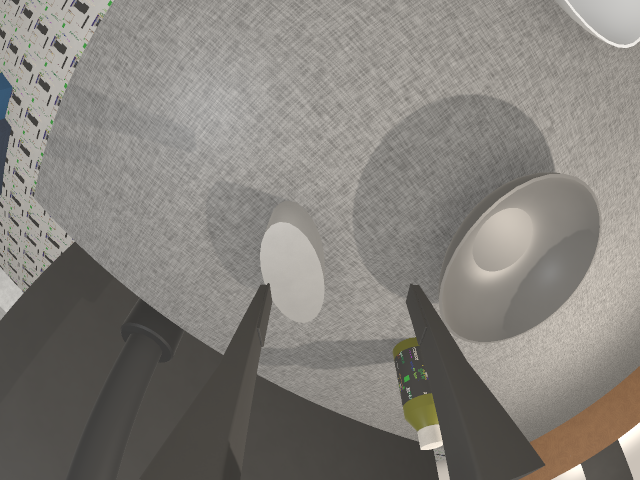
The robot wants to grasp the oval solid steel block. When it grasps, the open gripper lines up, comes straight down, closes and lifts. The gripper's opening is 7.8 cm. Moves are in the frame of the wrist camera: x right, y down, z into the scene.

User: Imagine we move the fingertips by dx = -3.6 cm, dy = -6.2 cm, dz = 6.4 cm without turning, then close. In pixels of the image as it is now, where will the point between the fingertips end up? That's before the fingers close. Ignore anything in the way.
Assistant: (289, 199)

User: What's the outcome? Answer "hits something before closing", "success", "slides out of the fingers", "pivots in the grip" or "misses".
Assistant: misses

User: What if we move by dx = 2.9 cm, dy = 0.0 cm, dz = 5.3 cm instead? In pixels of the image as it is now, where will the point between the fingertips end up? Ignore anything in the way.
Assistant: (374, 280)

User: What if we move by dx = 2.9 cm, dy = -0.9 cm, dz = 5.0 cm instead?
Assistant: (375, 268)

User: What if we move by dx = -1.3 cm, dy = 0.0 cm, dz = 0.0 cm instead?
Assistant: (316, 293)

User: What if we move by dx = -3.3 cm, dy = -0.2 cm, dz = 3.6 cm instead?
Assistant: (287, 280)

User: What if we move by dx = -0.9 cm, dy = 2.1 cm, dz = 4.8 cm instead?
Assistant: (323, 310)

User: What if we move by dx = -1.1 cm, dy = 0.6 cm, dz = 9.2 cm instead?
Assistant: (320, 280)

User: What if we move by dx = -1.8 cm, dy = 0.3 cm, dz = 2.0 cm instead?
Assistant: (308, 292)

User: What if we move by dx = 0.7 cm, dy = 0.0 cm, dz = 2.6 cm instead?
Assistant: (348, 286)
